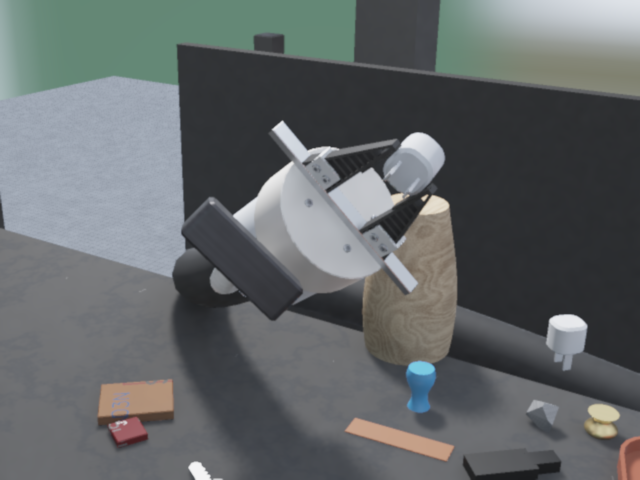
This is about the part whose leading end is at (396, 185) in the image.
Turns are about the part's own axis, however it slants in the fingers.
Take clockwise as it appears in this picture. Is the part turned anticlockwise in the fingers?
Yes
